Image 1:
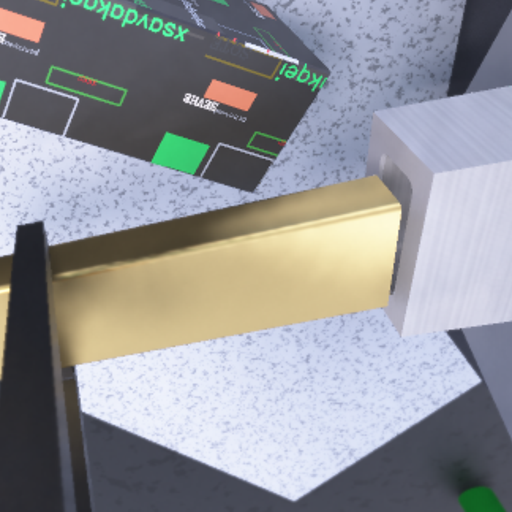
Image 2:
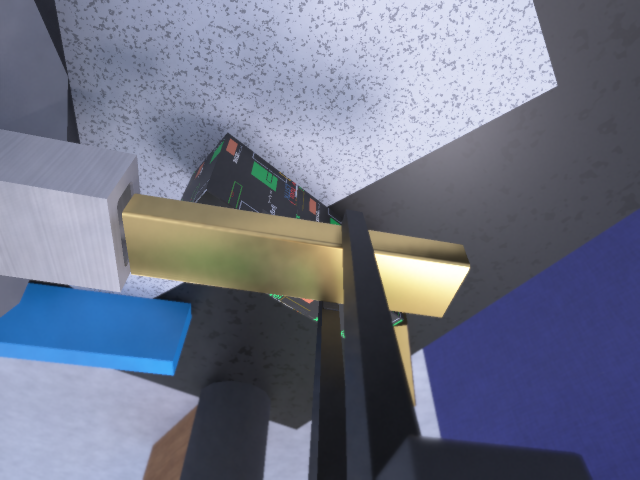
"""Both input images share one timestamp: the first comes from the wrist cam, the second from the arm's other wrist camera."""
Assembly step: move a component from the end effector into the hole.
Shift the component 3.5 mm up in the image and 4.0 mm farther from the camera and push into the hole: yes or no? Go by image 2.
No. Swing the component's rear end 2° farther from the camera, pivoting on its tip. Then make that move, and slide it straight in.
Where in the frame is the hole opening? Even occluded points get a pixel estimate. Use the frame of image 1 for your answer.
[387, 226]
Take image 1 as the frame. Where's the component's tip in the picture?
[380, 242]
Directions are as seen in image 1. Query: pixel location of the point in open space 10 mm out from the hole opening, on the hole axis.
[343, 233]
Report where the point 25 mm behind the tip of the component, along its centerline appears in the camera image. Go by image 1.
[271, 265]
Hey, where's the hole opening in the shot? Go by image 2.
[128, 225]
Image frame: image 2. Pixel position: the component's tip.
[133, 235]
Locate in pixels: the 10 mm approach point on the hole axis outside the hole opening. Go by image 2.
[155, 229]
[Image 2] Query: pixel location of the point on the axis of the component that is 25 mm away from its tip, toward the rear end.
[200, 245]
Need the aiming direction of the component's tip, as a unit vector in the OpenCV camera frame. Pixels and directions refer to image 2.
[-0.98, -0.15, -0.09]
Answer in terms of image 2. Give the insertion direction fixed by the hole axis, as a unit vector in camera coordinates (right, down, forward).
[-0.98, -0.17, -0.13]
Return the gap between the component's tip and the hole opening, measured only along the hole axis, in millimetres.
3.7
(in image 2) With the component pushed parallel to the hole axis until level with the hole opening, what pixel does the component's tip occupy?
[123, 233]
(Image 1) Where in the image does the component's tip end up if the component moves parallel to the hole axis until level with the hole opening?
[397, 240]
